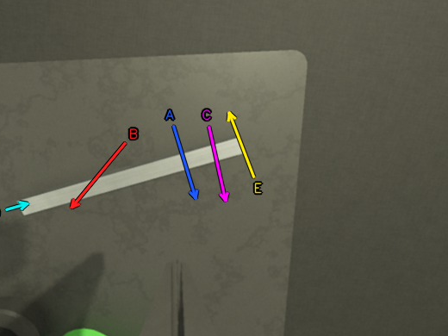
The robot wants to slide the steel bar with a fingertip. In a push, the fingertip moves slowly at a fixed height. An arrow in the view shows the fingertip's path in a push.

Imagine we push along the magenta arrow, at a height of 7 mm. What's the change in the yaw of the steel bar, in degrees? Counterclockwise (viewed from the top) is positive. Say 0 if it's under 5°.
-28
